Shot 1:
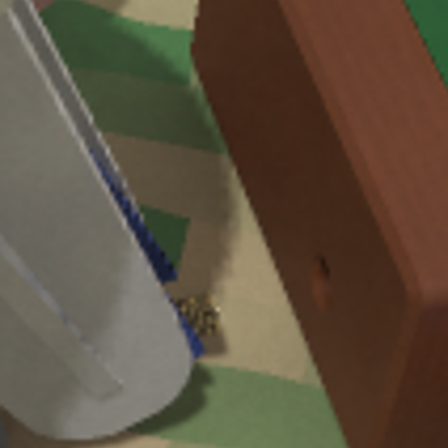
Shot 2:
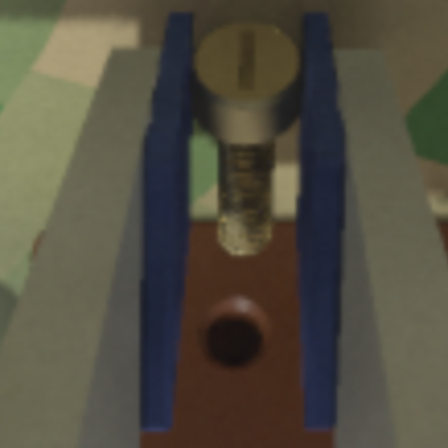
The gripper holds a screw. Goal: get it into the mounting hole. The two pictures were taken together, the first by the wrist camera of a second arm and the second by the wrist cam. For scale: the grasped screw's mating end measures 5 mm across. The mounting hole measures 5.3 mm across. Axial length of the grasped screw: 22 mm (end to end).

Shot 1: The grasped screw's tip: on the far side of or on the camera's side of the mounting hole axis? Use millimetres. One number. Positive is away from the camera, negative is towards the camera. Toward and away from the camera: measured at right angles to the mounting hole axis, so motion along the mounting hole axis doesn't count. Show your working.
Shot 1: tip at [214, 312], mounting hole at [321, 283]
Shot 2: tip at [245, 233], mounting hole at [234, 333]
Let g be the gap along the axis, d the offset away from shot 1's camera, and s the offset downward in shot 1
s ≈ 1.5 mm
In shot 1 it looks 12.5 mm out along the axis: 0.95 g + 0.32 d = 12.5
In shot 2 it looks 0.8 mm across the axis (right is positive): 0.63 d - 0.78 s = 0.8
Solving: g = 12.1 mm, d = 3.1 mm
Answer: 3.1
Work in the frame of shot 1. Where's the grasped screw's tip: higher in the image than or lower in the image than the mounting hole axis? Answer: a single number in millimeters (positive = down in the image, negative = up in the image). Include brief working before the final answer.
Tip at [214, 312], mounting hole at [321, 283]
Gap along the axis ≈ 12.2 mm
Pushed straight in, it lands at [314, 297]
Its miss has a component of 12.9 px down in the image
Scale that way ≈ 8.71 px/mm
Offset = 12.9 / 8.71 = 1.5 mm
Answer: 1.5
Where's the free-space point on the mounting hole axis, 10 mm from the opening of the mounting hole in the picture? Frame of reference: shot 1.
[238, 295]
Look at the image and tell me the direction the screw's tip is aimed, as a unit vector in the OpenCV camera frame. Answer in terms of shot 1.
[0.97, -0.23, 0.09]
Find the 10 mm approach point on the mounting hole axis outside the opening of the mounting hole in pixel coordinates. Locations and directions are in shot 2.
[235, 281]
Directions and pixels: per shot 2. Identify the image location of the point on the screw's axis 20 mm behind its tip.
[247, 80]
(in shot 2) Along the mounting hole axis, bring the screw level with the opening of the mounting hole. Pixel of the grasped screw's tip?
[243, 299]
